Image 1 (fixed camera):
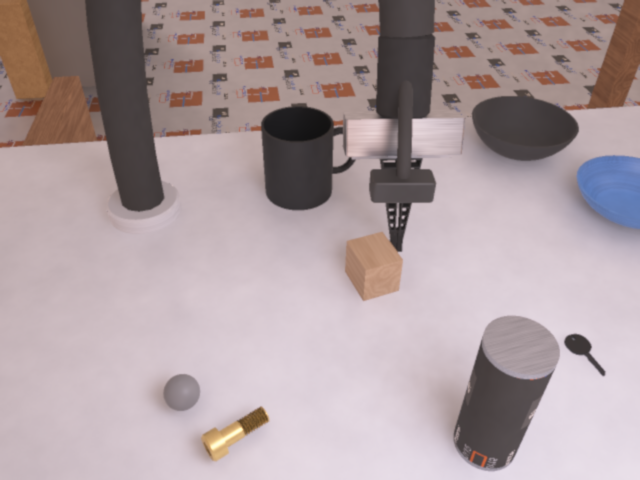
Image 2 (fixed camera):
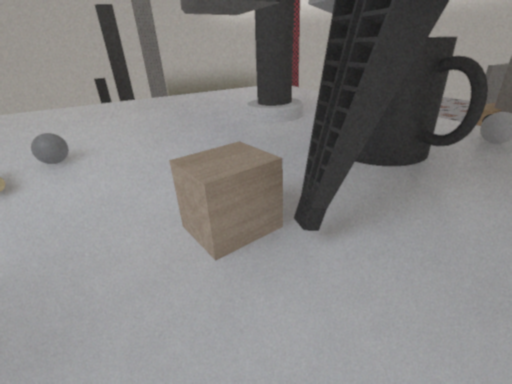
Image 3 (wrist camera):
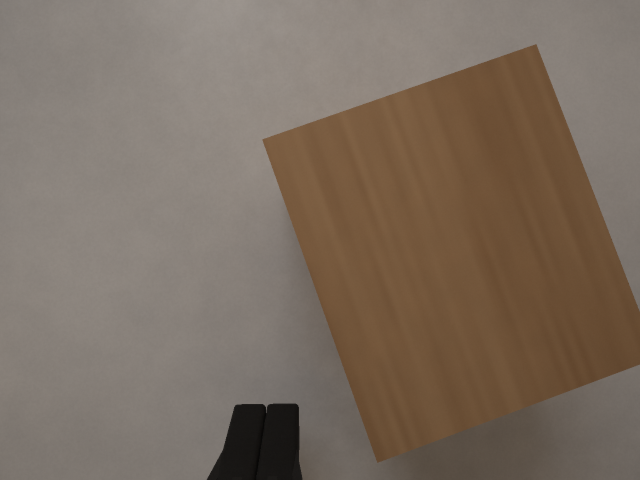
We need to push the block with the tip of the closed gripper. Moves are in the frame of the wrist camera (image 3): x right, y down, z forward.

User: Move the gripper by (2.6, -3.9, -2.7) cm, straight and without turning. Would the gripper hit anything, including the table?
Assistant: Yes.
